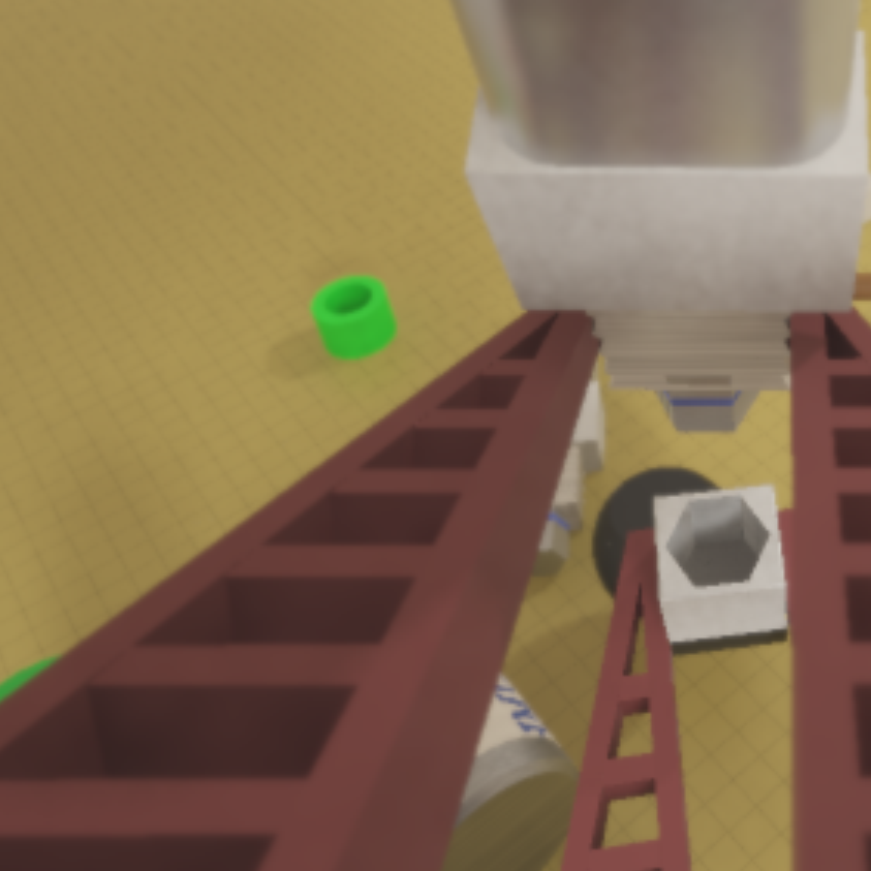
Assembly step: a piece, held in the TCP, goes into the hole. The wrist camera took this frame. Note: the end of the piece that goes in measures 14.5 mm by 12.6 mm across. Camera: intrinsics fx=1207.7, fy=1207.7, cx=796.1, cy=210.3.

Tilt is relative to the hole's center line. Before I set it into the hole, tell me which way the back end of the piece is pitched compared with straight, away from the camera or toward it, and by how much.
Toward the camera by 9°
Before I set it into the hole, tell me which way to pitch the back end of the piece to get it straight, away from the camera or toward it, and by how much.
Away from the camera by 9°
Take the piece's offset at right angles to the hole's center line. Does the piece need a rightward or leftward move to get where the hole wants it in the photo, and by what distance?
Leftward, 1.2 mm
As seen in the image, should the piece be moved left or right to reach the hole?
Left
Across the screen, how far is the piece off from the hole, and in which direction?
1.2 mm to the right
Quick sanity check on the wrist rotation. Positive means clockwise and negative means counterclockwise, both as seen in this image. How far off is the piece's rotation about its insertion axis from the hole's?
7°
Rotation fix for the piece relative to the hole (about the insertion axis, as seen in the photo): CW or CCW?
CCW
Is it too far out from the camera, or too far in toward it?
Too far out from the camera, 8.8 mm.
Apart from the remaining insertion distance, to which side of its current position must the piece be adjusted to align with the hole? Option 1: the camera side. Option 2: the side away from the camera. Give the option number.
1
